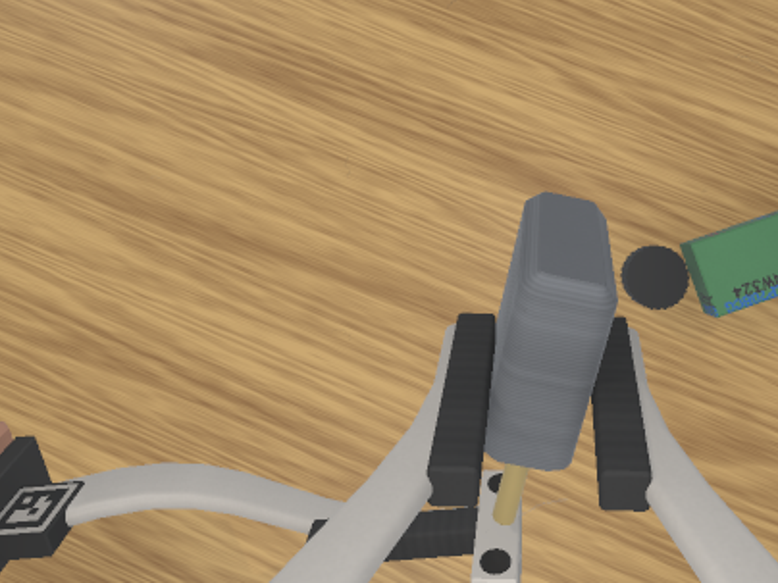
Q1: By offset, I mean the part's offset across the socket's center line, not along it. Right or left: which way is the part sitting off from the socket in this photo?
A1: right
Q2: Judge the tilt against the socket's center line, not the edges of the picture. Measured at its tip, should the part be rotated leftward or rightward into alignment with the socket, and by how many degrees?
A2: Rightward, 11.7°
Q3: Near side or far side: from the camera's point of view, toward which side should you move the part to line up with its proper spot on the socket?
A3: Near side
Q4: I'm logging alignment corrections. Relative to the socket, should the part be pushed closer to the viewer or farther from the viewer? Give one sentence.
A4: It should be pushed closer to the viewer.
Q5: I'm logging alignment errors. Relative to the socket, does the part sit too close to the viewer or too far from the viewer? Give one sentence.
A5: It sits too far from the viewer.
